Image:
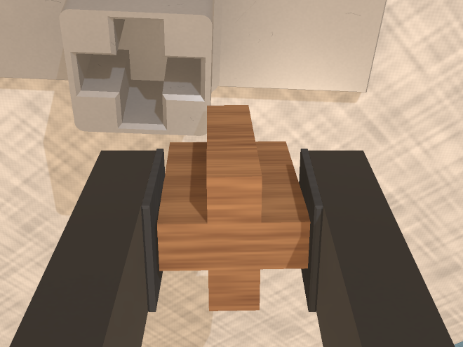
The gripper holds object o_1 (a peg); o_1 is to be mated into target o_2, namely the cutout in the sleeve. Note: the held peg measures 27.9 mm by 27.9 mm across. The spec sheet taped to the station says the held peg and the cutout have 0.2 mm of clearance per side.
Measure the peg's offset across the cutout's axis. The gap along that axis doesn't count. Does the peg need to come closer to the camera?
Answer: Yes.
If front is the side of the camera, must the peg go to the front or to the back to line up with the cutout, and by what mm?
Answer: To the front, 17.2 mm.
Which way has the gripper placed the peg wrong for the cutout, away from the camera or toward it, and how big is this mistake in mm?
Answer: Away from the camera, 17.2 mm.
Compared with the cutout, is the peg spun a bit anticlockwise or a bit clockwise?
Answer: anticlockwise
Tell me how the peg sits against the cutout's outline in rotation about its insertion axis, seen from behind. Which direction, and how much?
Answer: Counterclockwise, 2.3 degrees
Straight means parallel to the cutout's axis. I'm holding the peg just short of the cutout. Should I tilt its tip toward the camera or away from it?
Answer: Toward the camera.
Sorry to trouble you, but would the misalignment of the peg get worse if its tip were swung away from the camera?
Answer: Yes
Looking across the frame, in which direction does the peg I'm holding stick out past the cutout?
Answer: To the right.
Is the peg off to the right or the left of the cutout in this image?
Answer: The right
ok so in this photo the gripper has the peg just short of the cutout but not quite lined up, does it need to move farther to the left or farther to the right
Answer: farther to the left
